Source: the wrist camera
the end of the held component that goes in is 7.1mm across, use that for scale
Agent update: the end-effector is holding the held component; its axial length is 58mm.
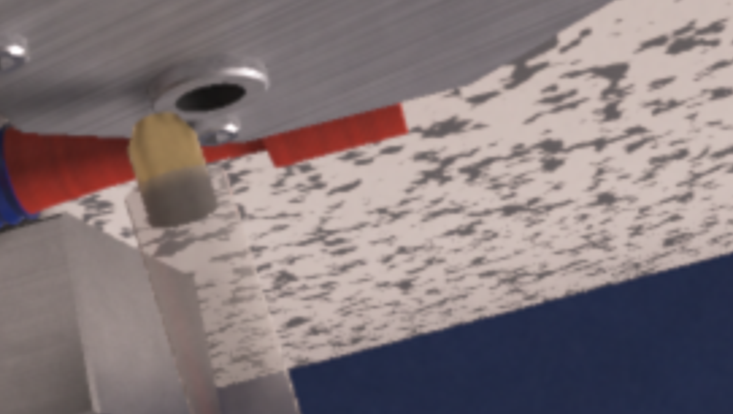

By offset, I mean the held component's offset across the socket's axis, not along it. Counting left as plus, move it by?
-6.0 mm

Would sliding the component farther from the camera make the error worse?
No

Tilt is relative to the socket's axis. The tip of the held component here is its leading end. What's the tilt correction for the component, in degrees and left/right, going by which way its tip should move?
6° right

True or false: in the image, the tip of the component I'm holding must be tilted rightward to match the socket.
True

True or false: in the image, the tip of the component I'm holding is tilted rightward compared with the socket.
False
